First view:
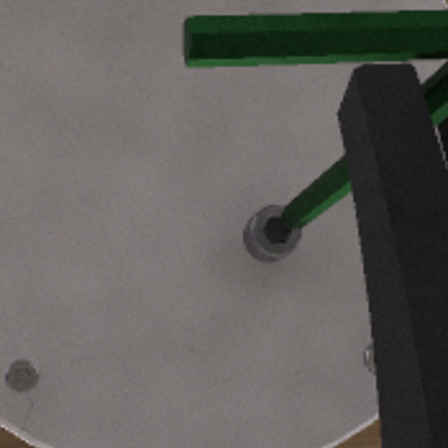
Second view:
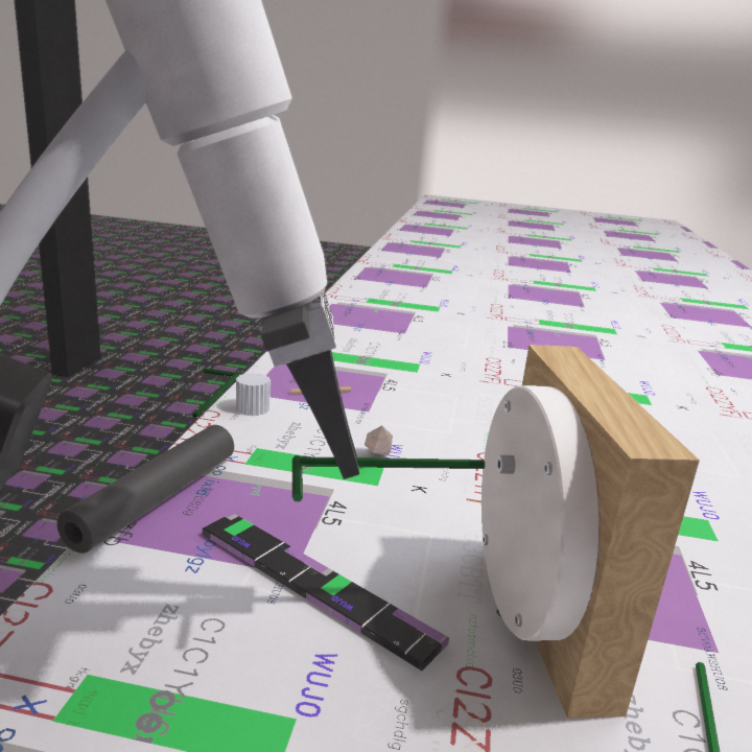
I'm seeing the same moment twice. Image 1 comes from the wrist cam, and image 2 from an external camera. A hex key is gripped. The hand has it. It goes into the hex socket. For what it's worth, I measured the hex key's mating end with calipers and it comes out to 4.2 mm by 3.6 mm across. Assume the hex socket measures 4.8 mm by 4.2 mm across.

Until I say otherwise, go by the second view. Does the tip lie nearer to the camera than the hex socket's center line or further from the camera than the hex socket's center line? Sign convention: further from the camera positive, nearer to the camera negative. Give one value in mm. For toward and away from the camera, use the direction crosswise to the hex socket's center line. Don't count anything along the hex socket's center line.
+1.1

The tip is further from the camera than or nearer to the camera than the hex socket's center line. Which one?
further

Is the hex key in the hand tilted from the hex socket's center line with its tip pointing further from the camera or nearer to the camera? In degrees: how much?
1° further

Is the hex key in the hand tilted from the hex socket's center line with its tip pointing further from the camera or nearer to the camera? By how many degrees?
1° further

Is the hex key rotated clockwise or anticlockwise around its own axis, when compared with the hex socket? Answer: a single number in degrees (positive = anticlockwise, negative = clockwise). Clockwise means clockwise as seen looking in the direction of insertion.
0
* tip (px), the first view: (293,217)
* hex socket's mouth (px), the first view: (277,230)
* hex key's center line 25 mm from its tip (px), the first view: (338,180)
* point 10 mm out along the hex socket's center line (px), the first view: (293,217)
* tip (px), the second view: (484,464)
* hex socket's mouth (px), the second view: (499,464)
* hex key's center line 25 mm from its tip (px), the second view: (428,463)
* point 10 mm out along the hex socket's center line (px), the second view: (476,463)
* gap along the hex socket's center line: 6.3 mm
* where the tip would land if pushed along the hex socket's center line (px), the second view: (498,464)
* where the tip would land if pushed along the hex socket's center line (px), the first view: (282,225)

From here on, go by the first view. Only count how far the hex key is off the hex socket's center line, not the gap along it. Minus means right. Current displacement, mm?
-0.9 mm
